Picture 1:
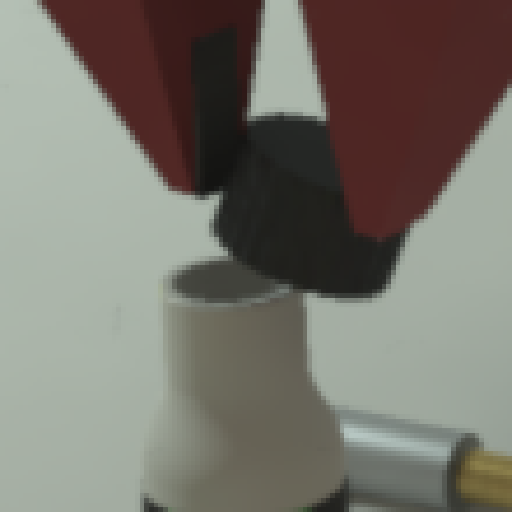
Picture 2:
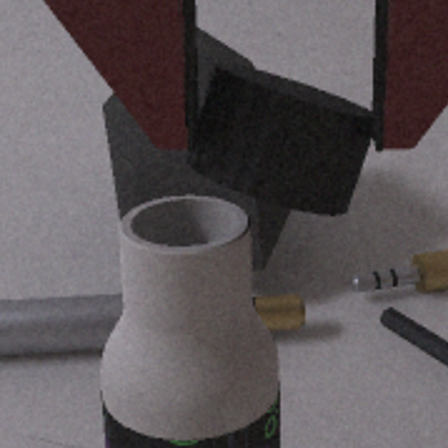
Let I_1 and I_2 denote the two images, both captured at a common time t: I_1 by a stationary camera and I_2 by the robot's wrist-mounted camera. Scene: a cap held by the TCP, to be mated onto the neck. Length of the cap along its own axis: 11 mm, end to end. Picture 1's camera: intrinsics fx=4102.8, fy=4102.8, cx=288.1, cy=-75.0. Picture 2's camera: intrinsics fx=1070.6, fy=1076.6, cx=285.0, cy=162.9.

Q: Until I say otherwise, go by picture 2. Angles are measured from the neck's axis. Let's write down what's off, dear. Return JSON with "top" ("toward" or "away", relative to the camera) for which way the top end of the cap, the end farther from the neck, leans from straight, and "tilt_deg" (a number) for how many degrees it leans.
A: {"top": "away", "tilt_deg": 11.7}
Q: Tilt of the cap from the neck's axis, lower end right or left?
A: Left
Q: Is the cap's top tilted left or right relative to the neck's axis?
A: Right
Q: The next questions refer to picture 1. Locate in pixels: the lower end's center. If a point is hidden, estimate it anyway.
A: (300, 254)
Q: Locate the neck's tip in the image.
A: (231, 279)
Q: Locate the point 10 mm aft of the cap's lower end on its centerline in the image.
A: (331, 167)
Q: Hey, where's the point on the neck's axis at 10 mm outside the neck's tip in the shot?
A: (225, 188)
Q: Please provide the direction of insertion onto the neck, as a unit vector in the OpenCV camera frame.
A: [0.06, 0.96, 0.28]
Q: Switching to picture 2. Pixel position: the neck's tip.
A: (184, 221)
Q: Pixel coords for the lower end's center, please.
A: (266, 184)
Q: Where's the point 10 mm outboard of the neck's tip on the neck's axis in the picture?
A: (181, 139)
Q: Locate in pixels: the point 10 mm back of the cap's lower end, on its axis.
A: (294, 99)
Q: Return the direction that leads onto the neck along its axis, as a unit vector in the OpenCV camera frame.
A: [0.00, 0.92, 0.39]
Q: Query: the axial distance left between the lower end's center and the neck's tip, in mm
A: 5 mm
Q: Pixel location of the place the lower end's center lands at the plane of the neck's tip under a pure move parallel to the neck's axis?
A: (266, 221)
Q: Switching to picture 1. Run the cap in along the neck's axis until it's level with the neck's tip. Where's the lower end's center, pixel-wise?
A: (302, 296)
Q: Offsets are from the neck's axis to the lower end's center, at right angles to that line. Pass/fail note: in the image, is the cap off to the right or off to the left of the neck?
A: Off to the right
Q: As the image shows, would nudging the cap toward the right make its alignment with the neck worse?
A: Yes
